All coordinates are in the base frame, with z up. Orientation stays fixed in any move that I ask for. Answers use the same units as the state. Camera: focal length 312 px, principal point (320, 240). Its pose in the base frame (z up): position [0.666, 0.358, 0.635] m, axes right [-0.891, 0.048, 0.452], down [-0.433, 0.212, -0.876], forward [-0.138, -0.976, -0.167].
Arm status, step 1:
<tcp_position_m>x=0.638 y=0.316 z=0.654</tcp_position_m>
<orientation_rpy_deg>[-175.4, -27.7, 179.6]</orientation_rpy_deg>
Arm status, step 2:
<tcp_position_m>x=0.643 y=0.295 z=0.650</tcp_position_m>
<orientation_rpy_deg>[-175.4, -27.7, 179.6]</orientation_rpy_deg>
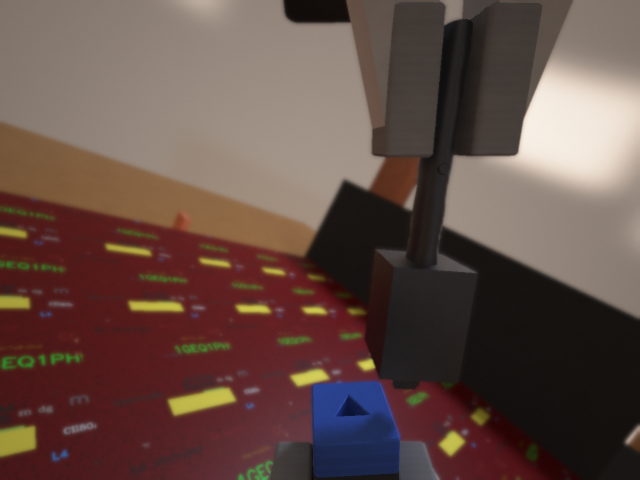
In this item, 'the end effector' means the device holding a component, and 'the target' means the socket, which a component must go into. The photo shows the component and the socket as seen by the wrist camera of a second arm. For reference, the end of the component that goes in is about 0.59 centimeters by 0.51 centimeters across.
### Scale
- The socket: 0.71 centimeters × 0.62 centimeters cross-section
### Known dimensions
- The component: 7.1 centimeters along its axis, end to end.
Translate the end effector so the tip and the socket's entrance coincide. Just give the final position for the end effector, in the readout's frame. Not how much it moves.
x=0.652 y=0.296 z=0.641
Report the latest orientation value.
[-175.4, -27.7, 179.6]
